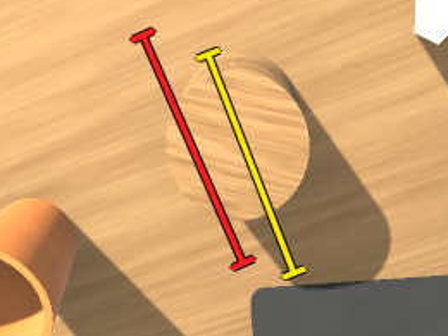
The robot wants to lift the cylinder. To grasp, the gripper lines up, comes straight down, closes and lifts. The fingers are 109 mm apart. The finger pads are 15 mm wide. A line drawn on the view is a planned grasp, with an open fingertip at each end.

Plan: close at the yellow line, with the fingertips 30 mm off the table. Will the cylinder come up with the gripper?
Yes
